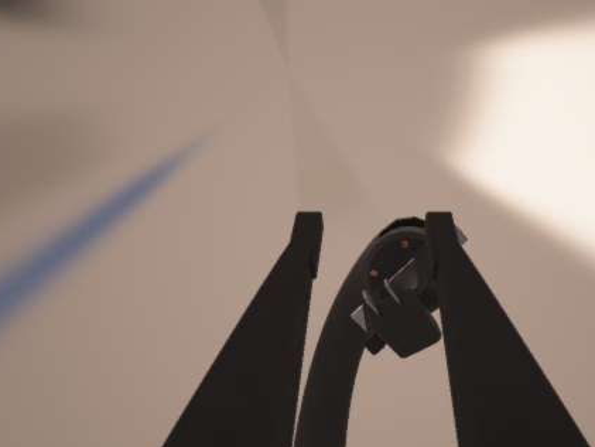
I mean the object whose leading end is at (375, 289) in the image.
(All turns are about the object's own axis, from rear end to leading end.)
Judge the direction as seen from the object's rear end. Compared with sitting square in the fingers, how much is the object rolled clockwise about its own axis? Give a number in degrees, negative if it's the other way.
-7

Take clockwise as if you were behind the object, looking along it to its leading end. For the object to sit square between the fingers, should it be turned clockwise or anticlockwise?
Clockwise

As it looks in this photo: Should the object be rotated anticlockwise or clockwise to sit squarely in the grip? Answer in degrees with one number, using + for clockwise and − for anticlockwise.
-7
